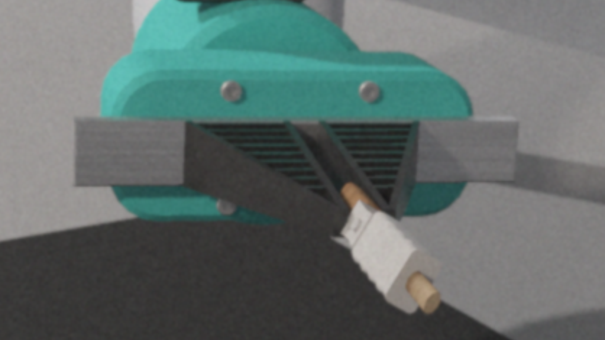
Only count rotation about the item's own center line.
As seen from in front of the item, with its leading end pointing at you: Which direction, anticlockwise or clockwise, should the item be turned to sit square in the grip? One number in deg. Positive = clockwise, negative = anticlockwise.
-29.8
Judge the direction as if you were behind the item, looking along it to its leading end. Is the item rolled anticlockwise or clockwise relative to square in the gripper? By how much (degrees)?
29.8° anticlockwise
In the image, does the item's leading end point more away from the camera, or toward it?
toward
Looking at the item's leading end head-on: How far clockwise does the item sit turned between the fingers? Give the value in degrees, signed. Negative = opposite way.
29.8
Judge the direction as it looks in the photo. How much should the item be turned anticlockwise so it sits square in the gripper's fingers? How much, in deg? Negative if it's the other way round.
29.8
